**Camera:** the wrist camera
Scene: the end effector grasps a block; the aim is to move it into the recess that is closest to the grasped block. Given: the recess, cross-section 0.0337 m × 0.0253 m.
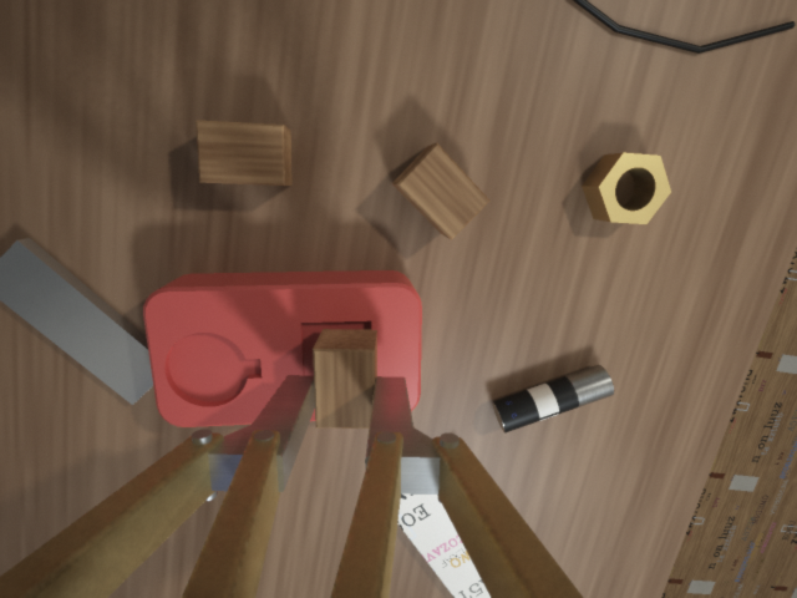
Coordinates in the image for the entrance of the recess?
x=337, y=365
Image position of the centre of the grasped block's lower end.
x=350, y=365
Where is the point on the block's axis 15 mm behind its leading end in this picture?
x=346, y=382
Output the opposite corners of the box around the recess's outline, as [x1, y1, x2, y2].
[300, 320, 372, 408]
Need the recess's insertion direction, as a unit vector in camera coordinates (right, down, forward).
[-0.10, -0.26, 0.96]
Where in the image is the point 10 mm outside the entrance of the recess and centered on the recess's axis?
x=337, y=376
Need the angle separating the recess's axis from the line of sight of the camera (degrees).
22.7 degrees
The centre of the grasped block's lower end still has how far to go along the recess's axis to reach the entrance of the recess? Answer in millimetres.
1.2 mm
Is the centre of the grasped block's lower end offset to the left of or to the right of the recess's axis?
right
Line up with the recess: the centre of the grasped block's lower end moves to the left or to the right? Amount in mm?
left, 4.7 mm
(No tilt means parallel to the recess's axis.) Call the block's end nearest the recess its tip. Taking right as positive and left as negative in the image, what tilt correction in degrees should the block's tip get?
-6.3°
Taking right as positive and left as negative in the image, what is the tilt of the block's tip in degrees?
6.3°
